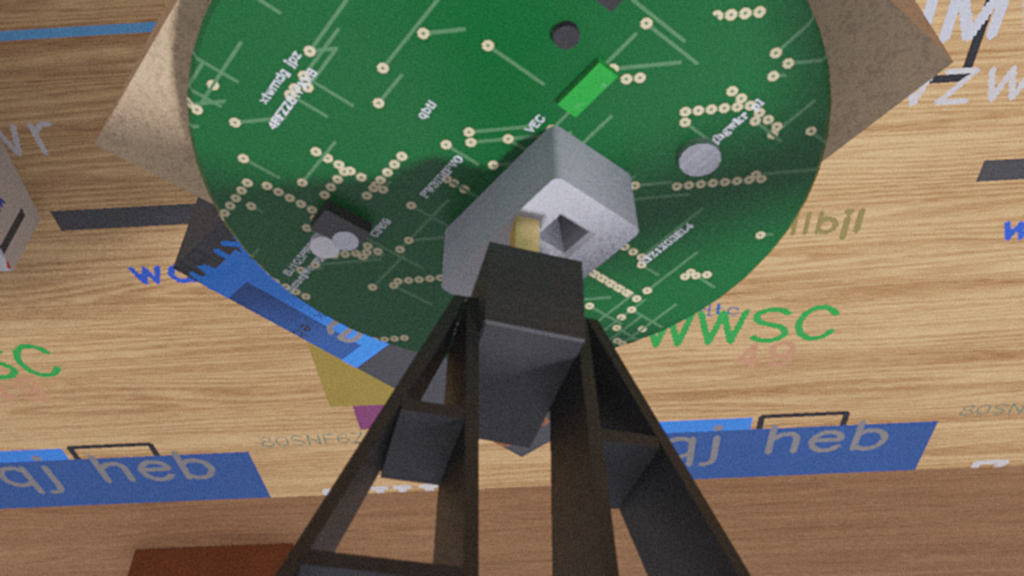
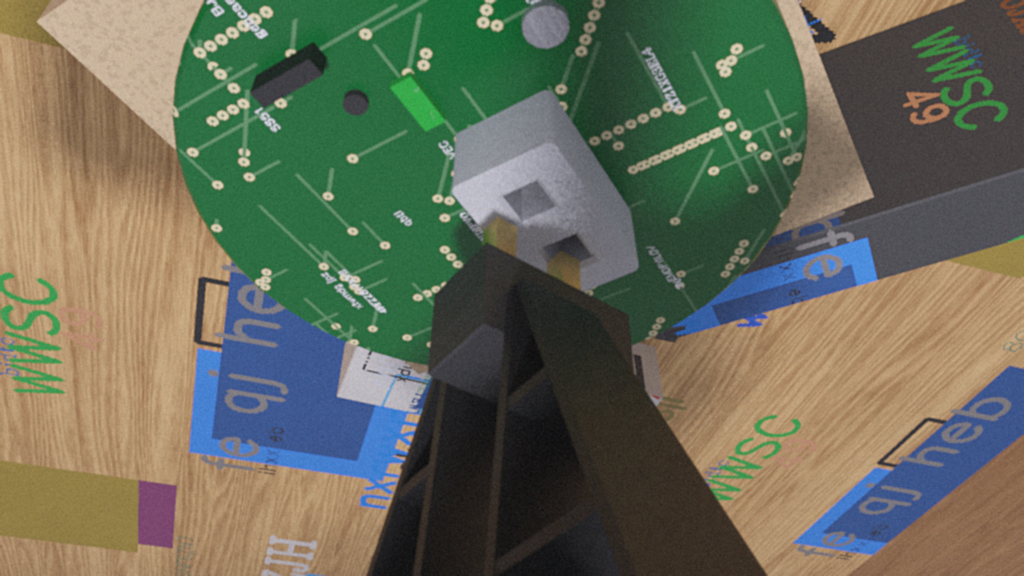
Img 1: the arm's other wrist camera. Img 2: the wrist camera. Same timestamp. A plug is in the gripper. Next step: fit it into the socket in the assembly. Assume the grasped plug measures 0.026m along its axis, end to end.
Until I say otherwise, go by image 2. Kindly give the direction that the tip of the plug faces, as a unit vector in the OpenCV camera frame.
[0.00, -0.75, 0.66]

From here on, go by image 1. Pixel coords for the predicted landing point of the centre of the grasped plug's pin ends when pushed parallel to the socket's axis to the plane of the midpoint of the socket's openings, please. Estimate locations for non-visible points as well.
(514, 253)

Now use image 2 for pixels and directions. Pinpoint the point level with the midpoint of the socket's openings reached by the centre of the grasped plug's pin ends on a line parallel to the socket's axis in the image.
(532, 244)

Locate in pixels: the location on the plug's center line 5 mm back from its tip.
(532, 269)

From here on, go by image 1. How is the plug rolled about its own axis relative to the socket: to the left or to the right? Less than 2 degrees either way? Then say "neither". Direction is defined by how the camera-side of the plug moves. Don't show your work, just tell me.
left

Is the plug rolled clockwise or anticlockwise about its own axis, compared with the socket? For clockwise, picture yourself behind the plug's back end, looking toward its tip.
anticlockwise

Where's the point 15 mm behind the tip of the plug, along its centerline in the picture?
(511, 327)

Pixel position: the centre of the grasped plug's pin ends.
(514, 254)

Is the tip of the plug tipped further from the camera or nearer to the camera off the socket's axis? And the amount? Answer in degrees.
0 degrees

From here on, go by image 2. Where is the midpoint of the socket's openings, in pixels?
(549, 230)

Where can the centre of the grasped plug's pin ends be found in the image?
(532, 245)

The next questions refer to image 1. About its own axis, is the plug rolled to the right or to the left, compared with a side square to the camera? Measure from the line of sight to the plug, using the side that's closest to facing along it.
right

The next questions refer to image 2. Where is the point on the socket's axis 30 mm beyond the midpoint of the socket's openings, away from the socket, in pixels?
(557, 391)

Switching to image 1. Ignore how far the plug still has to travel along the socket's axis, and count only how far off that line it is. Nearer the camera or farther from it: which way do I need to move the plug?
Farther from it.

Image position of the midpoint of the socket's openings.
(537, 259)

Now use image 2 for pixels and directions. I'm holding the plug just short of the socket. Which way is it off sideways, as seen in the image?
Left.

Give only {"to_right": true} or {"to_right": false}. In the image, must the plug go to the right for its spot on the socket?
{"to_right": true}
